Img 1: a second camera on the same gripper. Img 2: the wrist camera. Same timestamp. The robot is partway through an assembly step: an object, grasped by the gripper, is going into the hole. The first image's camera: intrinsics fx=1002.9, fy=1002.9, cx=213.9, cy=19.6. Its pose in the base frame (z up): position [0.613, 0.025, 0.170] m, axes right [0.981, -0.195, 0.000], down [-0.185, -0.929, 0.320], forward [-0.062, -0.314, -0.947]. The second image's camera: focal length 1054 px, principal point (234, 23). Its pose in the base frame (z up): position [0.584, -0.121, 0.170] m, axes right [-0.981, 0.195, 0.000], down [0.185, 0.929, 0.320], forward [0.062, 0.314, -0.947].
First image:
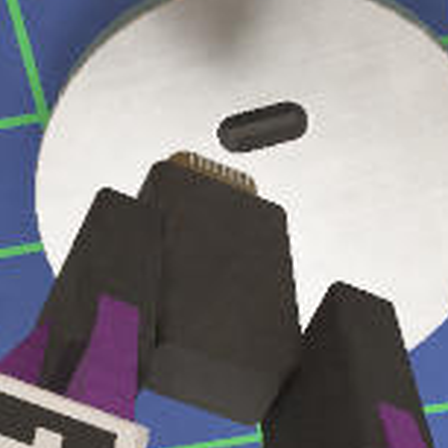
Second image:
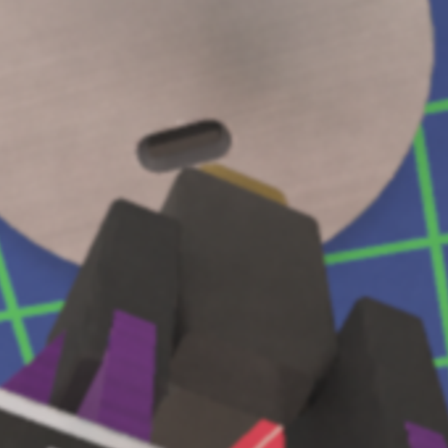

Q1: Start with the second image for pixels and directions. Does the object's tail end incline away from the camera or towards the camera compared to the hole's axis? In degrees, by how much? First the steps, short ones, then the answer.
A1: If it were straight, the object would be seen about 28° from end-on
It's seen about 25° from end-on
Its tail end leans 28 - 25 = 3° towards the camera, so its tip points away from the camera
Answer: 3° towards

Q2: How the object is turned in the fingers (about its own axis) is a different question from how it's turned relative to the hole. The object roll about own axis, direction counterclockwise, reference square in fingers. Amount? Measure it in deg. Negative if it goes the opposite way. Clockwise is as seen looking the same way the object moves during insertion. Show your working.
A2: Across its tip, its midline runs from (192, 175) to (285, 214)
Square in the fingers, that would run from (192, 175) to (285, 214)
So it's rolled about 0°
Answer: 0

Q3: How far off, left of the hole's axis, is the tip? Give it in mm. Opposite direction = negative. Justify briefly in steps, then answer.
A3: Tip at (238, 194), hole at (183, 146)
Gap along the axis ≈ 18.1 mm
Pushed straight in, it lands at (238, 143)
Its miss has a component of 54.3 px right
Scale that way ≈ 6.0 px/mm
Offset = 54.3 / 6.0 = 9.0 mm
Answer: -9.0

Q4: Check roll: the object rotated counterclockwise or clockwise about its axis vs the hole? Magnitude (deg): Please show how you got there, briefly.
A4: Across its tip, its midline runs from (192, 175) to (285, 214)
Matched to the hole, that would run from (189, 207) to (288, 182)
So it's rolled about 40° clockwise
Answer: 40° clockwise
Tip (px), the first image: (210, 179)
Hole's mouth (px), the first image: (262, 127)
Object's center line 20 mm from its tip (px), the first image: (210, 252)
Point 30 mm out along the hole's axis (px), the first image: (272, 214)
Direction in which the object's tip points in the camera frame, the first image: [0.00, -0.36, 0.93]
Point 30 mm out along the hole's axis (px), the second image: (174, 238)
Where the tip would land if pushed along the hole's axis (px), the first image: (210, 130)

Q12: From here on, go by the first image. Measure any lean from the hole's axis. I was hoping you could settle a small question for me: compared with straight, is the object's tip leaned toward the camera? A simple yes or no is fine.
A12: Yes

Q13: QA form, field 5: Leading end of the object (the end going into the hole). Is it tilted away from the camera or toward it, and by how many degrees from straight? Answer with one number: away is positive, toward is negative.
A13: -3°
